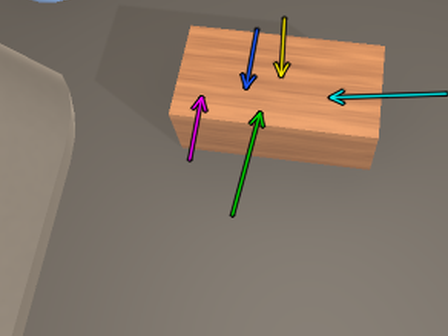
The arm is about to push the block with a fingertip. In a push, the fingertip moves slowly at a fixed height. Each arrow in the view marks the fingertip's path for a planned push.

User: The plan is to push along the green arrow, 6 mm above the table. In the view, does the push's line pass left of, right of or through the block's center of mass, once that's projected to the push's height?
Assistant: Left of it

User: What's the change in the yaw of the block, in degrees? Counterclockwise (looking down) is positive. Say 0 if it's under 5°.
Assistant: -27
